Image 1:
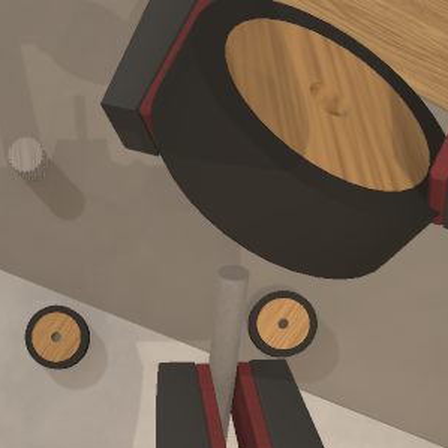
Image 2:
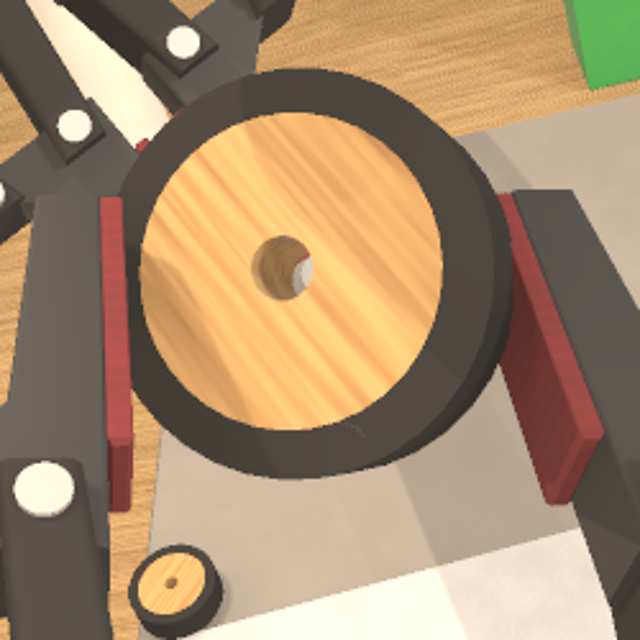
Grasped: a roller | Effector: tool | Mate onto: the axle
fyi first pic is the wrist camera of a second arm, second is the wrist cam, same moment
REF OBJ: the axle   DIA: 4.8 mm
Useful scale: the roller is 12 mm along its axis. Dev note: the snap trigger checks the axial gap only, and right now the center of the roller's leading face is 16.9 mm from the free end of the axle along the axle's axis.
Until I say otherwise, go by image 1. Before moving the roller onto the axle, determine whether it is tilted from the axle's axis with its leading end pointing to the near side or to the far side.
Far side
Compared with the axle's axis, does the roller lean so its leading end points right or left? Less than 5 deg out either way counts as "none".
Left
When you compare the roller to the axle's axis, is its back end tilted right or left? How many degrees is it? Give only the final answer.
27 deg right
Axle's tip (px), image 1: (233,272)
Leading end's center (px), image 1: (275,168)
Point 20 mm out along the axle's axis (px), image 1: (249,146)
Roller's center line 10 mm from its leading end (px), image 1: (320,112)
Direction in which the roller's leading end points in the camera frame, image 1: [-0.37, 0.51, 0.78]
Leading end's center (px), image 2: (321,279)
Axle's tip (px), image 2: (321,273)
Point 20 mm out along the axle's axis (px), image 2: (359,254)
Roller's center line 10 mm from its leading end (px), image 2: (288,270)
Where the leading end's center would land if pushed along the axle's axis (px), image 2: (293,292)
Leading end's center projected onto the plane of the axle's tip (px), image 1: (260,273)
